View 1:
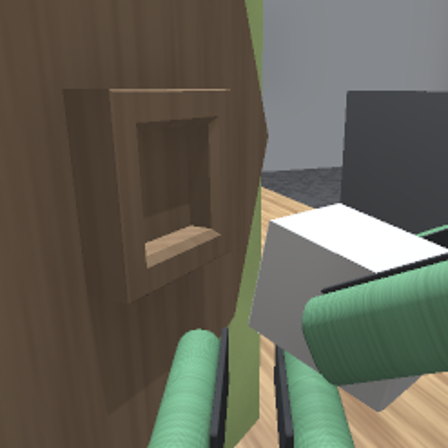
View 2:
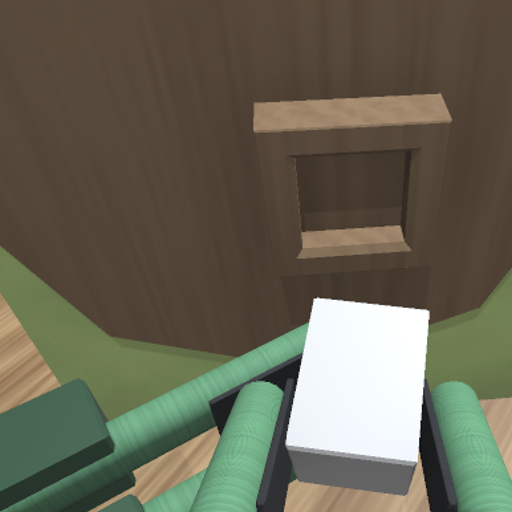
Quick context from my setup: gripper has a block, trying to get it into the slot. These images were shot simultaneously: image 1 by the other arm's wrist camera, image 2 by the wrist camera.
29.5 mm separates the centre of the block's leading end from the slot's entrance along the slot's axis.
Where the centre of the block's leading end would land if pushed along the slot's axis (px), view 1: (189, 243)
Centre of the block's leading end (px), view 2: (370, 330)

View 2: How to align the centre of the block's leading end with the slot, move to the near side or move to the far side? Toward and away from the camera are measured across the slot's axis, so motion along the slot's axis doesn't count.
Near side
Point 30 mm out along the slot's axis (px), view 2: (368, 288)
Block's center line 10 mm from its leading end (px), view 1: (327, 280)

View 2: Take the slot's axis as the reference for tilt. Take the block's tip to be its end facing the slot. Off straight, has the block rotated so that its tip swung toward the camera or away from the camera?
Toward the camera
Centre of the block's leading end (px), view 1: (293, 261)
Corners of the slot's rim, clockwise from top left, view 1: (143, 132), (214, 124), (217, 229), (151, 258)
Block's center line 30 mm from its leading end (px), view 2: (354, 449)
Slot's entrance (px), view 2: (354, 207)

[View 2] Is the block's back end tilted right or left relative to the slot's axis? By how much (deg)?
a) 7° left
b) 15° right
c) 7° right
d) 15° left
d

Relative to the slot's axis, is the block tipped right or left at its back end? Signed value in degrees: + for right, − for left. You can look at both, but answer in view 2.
-15
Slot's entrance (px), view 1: (185, 187)
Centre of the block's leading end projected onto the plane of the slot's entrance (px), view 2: (357, 250)

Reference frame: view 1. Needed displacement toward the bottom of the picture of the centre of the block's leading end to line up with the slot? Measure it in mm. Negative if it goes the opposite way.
-14

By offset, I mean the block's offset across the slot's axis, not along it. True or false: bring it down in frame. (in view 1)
False

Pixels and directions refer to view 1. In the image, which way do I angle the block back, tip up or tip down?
Tip down

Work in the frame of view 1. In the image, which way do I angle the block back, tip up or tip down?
Tip down
